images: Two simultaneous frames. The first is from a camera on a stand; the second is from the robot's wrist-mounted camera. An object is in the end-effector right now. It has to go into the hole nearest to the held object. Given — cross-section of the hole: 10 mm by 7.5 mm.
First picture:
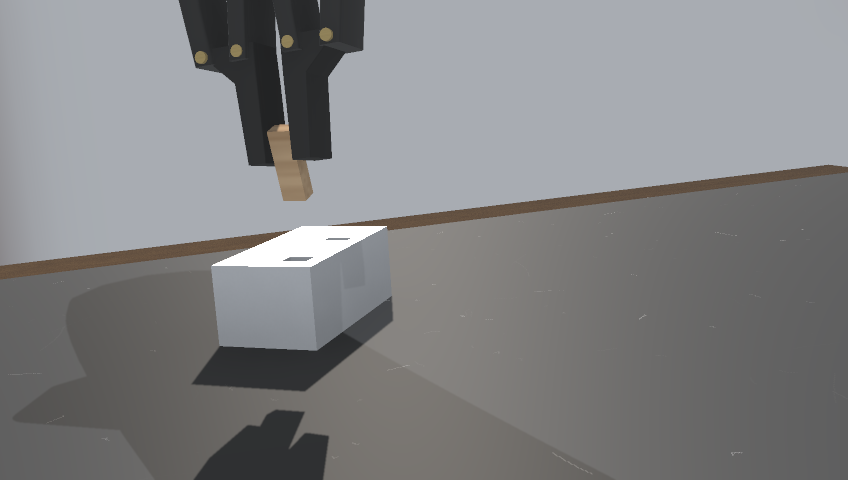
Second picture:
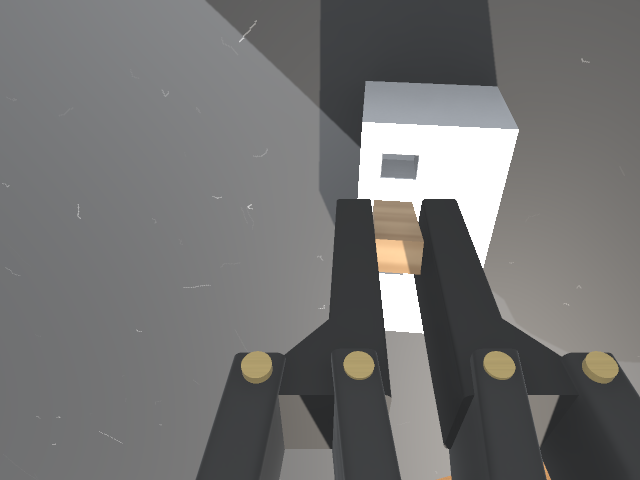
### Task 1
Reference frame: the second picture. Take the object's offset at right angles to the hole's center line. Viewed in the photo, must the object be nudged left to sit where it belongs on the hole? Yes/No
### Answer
No
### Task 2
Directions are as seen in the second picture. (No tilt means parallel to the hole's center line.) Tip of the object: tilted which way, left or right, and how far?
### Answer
2° to the left
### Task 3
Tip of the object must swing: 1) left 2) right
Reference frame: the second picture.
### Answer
2
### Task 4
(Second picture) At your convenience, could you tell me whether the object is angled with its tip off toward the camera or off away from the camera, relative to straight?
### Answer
Away
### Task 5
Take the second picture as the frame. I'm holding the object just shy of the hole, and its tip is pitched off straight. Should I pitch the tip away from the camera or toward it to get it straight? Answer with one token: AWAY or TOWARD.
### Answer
TOWARD
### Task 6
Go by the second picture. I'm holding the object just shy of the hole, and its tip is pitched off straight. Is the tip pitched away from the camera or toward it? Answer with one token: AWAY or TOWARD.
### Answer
AWAY
